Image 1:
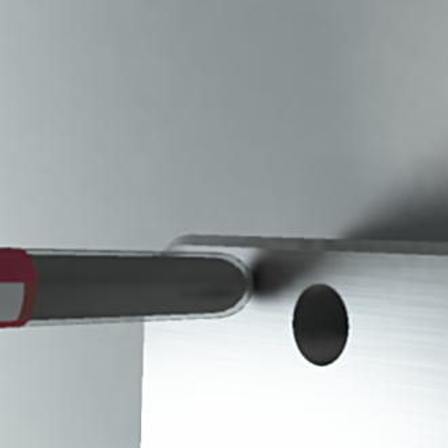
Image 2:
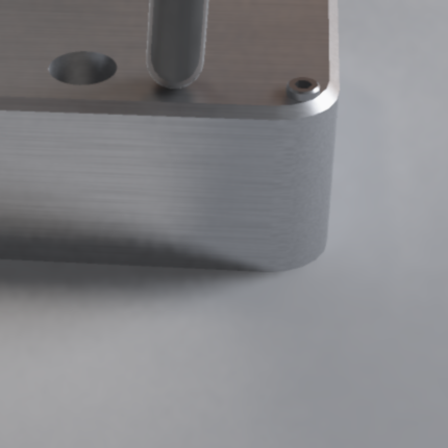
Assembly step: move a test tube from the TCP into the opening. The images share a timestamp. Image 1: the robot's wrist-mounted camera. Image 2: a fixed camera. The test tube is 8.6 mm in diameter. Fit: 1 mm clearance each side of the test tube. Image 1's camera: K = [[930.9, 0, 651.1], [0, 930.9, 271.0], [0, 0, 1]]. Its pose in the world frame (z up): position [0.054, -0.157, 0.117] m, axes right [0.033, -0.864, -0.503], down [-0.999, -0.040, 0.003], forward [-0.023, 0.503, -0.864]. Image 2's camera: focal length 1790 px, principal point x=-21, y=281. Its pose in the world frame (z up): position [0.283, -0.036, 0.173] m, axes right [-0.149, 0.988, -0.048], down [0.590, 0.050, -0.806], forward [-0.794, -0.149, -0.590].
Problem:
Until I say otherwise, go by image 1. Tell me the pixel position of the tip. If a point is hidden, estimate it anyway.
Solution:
x=247, y=284
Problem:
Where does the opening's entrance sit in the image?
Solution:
x=320, y=325
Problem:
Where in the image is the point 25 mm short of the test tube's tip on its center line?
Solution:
x=41, y=287
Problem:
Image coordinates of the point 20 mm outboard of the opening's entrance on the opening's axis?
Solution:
x=168, y=335
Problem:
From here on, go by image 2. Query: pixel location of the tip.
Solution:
x=173, y=84
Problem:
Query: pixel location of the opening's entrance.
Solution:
x=82, y=67
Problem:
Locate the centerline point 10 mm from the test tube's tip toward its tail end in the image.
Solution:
x=177, y=25
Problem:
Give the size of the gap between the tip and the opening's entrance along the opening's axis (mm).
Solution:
0.2 mm
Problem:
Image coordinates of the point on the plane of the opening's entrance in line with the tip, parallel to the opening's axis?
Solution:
x=173, y=85
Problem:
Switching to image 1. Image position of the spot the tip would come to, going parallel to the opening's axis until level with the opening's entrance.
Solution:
x=248, y=284
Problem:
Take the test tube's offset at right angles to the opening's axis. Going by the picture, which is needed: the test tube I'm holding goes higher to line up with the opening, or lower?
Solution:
lower
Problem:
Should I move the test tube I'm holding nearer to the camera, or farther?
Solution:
I should move it nearer.
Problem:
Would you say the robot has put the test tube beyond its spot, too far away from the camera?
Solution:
Yes
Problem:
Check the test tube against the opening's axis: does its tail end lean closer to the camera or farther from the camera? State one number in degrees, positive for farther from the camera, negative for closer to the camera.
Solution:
2
